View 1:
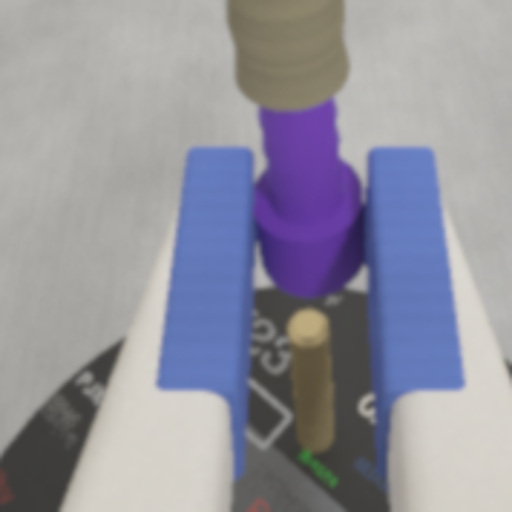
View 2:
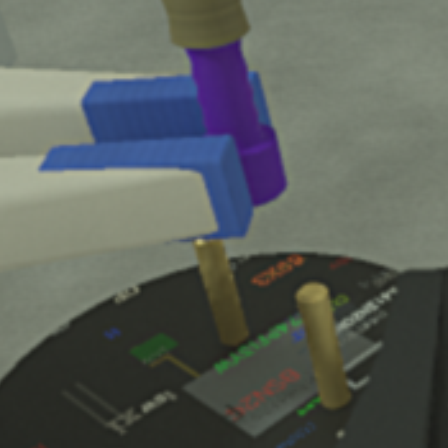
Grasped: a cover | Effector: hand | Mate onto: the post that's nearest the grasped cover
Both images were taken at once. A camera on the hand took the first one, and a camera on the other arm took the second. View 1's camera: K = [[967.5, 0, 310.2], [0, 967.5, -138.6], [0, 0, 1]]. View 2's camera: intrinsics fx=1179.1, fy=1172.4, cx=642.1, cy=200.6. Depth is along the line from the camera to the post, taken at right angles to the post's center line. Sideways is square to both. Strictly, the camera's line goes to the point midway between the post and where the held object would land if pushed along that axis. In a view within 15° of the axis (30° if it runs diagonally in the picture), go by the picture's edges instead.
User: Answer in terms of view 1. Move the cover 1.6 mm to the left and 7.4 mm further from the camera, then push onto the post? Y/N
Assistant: No. Tilt the cover's top 2° to the right, pivoting on its lower end. Then make that move, and slide it straight on.
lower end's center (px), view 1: [313, 250]
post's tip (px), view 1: [308, 324]
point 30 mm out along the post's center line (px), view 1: [299, 200]
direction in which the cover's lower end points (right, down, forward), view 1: [0.08, 0.86, 0.51]
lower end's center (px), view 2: [248, 190]
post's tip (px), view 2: [310, 289]
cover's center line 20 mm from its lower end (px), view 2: [227, 104]
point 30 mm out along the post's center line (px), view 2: [284, 175]
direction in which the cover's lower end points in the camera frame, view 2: [0.03, 0.85, 0.52]
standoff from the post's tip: 28.0 mm
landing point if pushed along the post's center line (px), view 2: [275, 297]
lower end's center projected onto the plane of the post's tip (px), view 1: [320, 365]
